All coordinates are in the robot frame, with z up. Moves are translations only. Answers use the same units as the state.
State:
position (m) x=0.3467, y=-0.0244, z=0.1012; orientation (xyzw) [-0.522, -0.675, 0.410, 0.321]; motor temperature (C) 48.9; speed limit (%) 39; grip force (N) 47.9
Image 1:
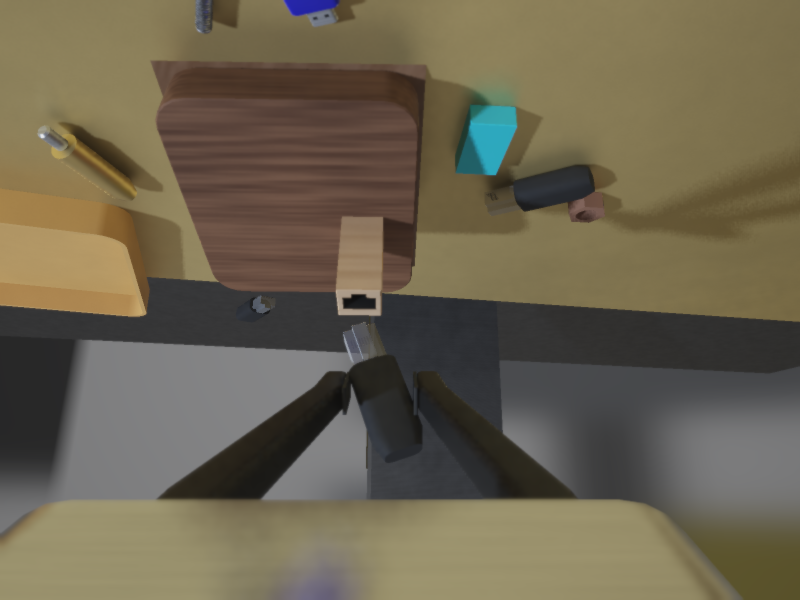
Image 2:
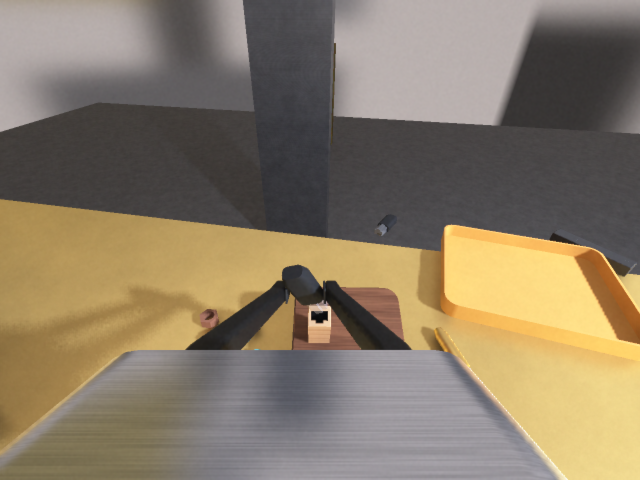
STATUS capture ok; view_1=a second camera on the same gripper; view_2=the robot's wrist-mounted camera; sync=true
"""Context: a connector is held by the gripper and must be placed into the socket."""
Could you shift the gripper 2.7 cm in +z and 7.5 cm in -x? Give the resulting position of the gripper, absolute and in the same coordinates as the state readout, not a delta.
x=0.2717, y=-0.0244, z=0.1282
